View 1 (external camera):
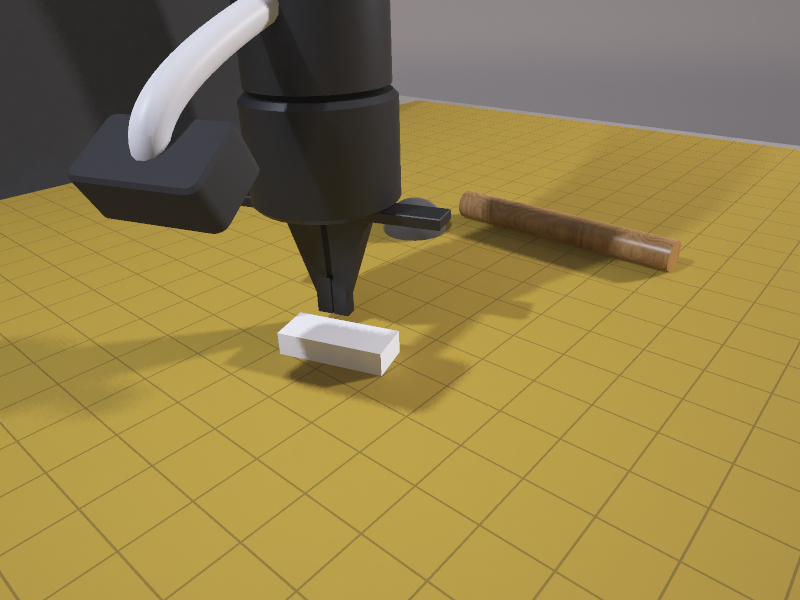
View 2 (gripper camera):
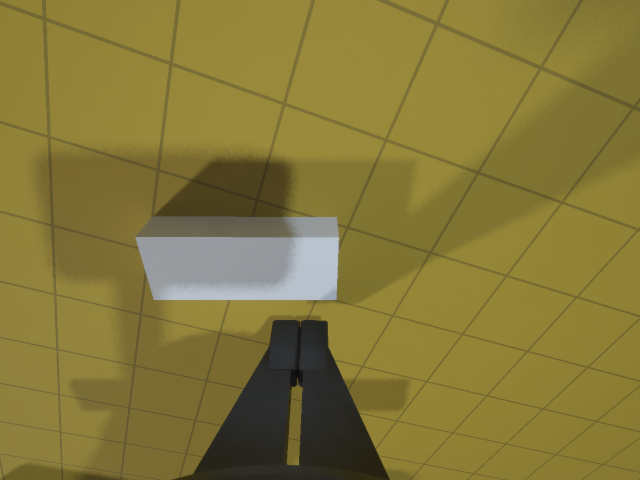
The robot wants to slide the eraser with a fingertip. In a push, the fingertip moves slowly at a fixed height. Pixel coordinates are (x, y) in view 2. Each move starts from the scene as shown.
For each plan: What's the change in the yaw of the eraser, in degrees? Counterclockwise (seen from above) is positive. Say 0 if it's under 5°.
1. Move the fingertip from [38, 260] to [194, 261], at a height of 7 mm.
0
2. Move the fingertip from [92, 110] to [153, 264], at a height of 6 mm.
26
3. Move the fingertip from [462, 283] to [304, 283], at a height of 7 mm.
-9
